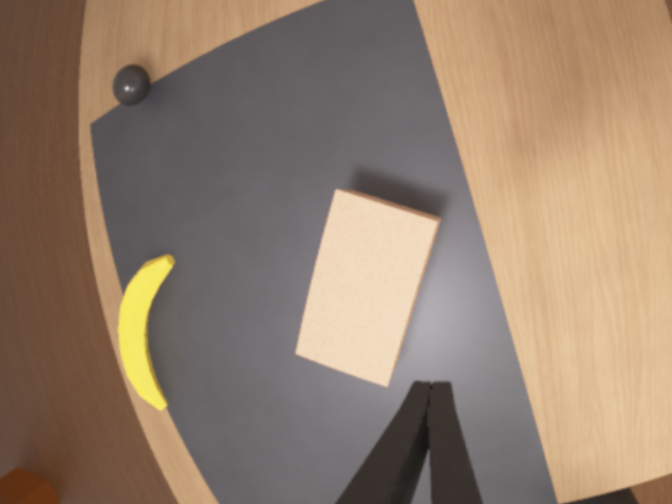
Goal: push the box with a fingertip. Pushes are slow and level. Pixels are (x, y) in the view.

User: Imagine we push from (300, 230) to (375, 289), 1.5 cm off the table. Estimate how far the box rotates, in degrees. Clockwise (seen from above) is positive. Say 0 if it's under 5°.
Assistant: 0
